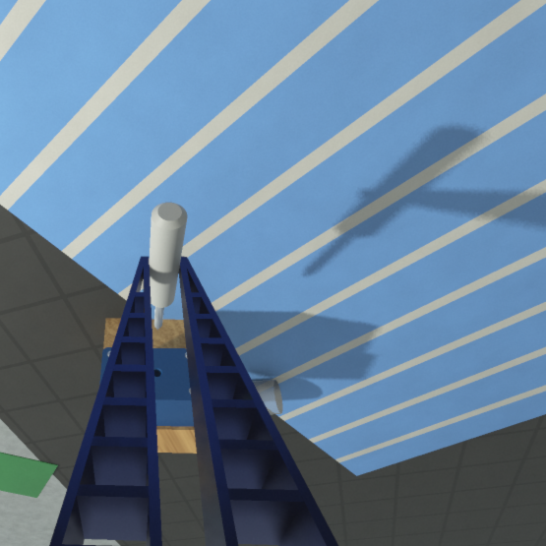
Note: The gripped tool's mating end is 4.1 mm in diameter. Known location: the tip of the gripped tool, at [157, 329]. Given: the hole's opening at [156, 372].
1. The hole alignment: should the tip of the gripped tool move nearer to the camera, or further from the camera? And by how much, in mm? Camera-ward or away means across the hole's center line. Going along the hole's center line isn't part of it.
2 mm nearer

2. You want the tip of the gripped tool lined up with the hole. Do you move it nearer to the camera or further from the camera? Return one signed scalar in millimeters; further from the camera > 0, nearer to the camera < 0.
-2

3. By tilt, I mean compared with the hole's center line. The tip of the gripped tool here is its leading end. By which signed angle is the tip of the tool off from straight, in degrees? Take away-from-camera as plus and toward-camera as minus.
+19°

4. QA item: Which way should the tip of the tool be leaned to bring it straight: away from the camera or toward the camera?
The tip should be leaned 19° toward the camera.

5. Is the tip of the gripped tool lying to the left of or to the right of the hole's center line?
left

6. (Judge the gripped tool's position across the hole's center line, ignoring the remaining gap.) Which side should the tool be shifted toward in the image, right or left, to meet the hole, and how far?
Right, 1 mm

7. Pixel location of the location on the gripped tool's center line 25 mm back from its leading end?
[159, 306]

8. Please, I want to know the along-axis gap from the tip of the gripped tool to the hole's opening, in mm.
32

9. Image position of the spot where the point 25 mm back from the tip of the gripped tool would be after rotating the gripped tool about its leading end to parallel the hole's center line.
[159, 292]

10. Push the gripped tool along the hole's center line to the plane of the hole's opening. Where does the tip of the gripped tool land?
[155, 369]
